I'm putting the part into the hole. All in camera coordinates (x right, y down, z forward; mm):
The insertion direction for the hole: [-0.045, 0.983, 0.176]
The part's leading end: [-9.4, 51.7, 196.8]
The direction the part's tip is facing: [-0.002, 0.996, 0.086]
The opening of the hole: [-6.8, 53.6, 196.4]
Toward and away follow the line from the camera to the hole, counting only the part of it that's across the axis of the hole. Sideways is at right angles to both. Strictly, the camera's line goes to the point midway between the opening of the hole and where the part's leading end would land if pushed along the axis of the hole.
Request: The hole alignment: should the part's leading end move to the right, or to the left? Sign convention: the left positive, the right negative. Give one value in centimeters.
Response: -0.26

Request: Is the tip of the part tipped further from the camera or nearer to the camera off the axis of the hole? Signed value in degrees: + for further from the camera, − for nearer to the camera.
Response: -5

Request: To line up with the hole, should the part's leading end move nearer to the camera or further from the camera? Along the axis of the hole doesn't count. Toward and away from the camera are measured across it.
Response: nearer

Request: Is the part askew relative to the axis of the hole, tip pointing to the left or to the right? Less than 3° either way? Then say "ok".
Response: ok
